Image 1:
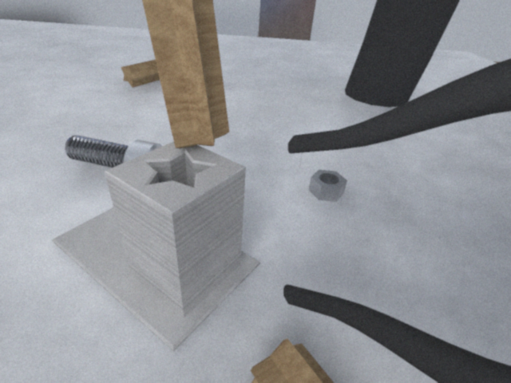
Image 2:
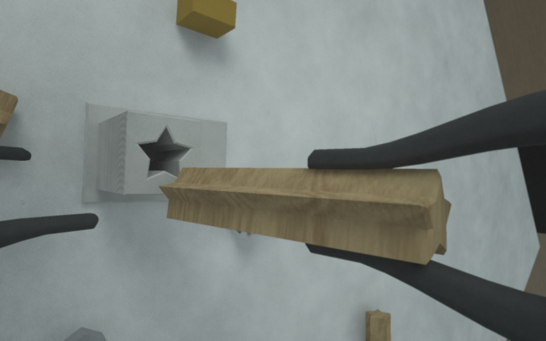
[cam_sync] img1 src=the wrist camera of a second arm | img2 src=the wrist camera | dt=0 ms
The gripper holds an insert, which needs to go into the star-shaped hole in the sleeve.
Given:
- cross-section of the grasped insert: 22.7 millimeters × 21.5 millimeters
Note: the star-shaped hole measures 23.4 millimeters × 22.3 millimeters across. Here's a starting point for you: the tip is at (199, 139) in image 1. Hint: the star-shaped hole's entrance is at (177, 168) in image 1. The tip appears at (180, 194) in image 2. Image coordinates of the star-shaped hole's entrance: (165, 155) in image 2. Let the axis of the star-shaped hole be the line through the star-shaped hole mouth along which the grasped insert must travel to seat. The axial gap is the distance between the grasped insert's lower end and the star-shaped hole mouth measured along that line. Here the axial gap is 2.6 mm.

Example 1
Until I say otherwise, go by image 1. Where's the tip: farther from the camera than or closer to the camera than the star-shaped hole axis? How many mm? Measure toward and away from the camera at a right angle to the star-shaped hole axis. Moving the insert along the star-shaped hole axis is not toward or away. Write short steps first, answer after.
Image 1: tip at (199, 139), star-shaped hole at (177, 168)
Image 2: tip at (180, 194), star-shaped hole at (165, 155)
Let g be the gap along the axis, d the offset away from image 1's camera, and s the offset to the right in image 1
s ≈ 8.4 mm
In image 1 it looks 10.4 mm out along the axis: 0.85 g + 0.52 d - 0.02 s = 10.4
In image 2 it looks 17.6 mm across the axis (down is positive): 0.76 d + 0.64 s = 17.6
Solving: g = 2.6 mm, d = 16.1 mm
So: 16.1 mm farther
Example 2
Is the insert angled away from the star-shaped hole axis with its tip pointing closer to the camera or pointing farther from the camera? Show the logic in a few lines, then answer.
Tip at (199, 139)
30 mm back along its center line: (184, 54)
If it were straight, that would be at (196, 56)
The difference has a component of 2.9 px farther from the camera
At about 0.75 px/mm, that's 2.9 / 0.75 = 3.9 mm
Its tail end leans asin(3.9 / 30) = 7° that way, so its tip points closer to the camera
So: Closer
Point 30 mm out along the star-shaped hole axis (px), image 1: (169, 79)
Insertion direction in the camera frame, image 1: [-0.07, 0.81, 0.59]
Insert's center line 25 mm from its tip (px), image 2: (217, 198)
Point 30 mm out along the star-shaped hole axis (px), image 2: (197, 152)
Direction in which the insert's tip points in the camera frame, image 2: [-0.75, -0.01, 0.66]
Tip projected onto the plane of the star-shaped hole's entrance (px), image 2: (178, 194)
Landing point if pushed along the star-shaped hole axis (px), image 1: (199, 145)
